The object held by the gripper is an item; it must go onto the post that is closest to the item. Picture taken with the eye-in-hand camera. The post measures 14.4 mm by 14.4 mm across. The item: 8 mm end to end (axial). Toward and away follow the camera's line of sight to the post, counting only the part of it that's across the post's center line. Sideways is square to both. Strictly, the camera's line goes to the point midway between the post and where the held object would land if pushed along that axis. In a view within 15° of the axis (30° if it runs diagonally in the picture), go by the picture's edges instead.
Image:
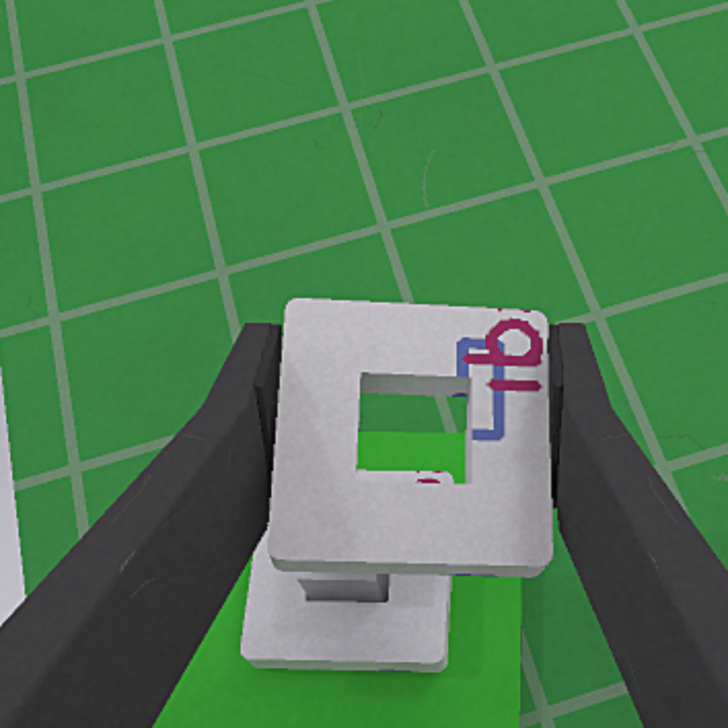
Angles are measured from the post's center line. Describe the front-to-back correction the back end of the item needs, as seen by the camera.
Leaning away from the camera

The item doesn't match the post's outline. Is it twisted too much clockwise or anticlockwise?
anticlockwise

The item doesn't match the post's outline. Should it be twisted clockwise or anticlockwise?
clockwise

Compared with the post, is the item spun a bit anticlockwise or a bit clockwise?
anticlockwise

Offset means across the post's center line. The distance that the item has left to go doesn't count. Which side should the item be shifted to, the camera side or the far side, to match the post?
The far side, 7.2 mm.

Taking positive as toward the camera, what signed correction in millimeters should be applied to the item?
-7.2 mm

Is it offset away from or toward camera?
Toward

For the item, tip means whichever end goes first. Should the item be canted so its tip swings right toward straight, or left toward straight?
Right

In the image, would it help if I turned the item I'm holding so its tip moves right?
Yes

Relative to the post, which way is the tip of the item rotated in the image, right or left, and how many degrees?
Left, 6 degrees

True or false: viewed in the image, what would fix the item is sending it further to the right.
False
